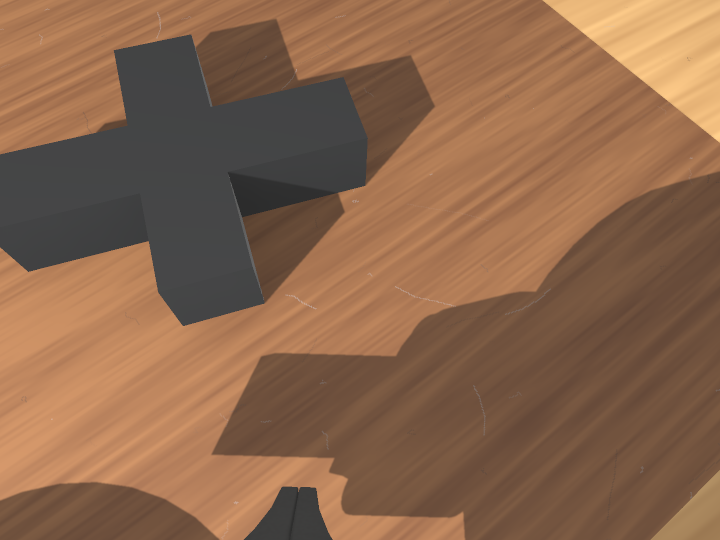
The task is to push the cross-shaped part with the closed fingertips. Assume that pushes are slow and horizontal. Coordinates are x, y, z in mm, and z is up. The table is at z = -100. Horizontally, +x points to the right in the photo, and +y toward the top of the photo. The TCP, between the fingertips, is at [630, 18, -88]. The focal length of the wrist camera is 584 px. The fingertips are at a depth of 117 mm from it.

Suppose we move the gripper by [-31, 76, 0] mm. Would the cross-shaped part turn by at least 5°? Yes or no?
No

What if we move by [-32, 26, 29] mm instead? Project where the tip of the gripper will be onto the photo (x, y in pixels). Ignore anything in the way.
[107, 332]
